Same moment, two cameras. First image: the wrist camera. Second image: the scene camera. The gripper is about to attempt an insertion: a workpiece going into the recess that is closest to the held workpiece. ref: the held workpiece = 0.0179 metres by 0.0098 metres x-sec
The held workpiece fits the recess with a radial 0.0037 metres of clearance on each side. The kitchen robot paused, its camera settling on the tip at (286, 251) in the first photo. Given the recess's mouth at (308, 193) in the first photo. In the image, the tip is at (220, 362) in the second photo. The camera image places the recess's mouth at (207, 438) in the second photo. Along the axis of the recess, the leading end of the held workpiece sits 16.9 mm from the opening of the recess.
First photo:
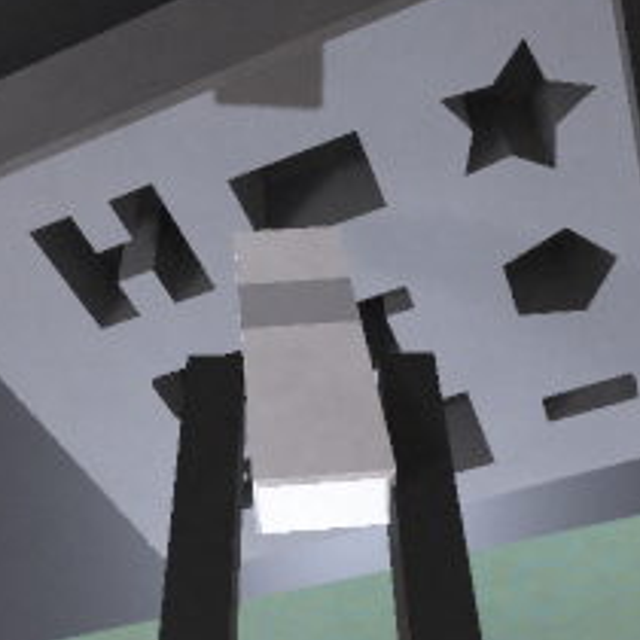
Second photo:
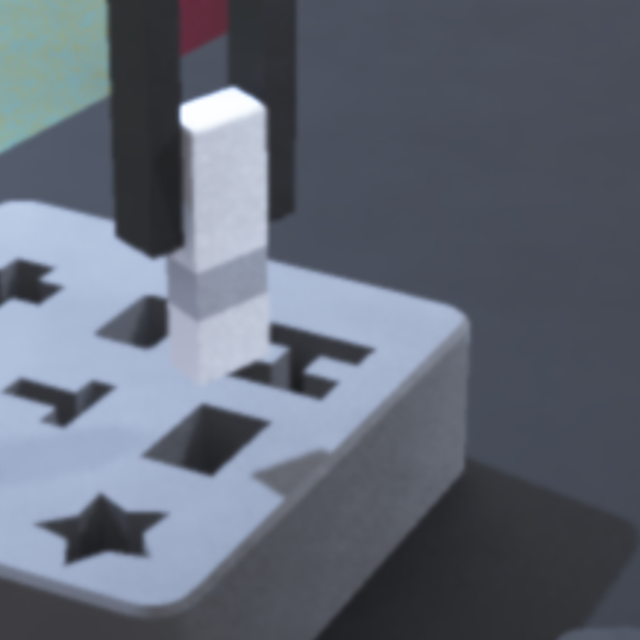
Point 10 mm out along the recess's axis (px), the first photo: (309, 224)
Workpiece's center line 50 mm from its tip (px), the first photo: (316, 448)
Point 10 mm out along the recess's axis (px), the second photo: (205, 398)
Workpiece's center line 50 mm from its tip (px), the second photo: (214, 156)
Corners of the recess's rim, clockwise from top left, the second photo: (139, 456), (202, 402), (272, 421), (212, 477)
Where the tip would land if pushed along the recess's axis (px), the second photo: (221, 430)
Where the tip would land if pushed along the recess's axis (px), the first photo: (284, 197)
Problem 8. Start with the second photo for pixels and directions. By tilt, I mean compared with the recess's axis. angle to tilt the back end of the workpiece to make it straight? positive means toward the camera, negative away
-6°
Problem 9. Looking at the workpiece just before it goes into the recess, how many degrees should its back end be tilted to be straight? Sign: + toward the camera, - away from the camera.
-6°
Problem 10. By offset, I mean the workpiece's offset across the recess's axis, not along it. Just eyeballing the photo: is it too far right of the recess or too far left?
It's too far right.
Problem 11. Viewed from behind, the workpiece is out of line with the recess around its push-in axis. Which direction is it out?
Clockwise
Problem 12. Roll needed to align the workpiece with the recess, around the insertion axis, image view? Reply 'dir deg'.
ccw 22
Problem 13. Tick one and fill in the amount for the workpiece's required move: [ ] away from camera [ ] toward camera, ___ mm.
Toward camera, 3.2 mm
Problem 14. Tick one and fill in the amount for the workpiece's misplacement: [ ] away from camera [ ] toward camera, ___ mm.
Away from camera, 3.2 mm
